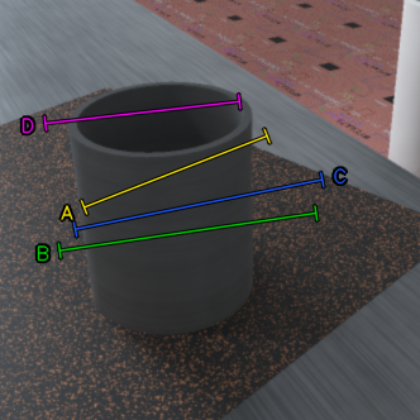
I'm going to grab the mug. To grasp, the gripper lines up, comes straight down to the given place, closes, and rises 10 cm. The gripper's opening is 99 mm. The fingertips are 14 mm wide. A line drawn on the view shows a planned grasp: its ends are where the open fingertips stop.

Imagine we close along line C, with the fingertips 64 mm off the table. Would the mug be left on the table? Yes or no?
Yes
